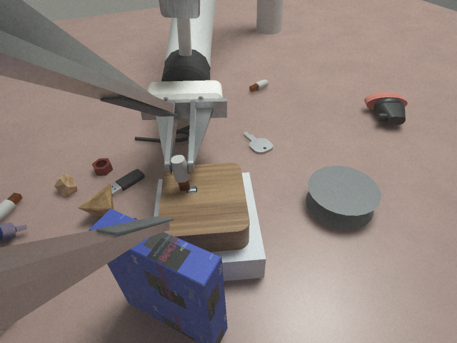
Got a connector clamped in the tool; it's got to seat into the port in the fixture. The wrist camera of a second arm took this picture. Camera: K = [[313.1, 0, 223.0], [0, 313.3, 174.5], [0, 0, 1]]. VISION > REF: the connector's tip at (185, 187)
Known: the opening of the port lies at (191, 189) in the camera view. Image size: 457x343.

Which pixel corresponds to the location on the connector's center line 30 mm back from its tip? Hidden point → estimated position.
(178, 161)

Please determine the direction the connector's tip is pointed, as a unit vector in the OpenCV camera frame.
[0.11, 0.73, 0.67]

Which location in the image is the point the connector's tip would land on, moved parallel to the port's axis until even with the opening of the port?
(185, 188)

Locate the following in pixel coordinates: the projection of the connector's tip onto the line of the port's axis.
(191, 188)

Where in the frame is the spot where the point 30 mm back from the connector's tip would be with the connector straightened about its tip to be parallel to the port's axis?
(180, 160)

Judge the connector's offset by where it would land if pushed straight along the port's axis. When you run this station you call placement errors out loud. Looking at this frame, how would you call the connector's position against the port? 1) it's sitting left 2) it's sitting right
1

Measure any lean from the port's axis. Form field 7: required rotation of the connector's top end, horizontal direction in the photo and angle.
Right, 4°

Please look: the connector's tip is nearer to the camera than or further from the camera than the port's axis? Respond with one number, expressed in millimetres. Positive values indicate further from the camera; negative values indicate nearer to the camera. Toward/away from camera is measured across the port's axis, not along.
+2.5

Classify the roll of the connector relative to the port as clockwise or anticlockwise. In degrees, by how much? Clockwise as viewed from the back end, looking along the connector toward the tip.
Unclear from this view: somewhere between 28 degrees clockwise and 8 degrees anticlockwise. I'd look again from closer, or from another side.
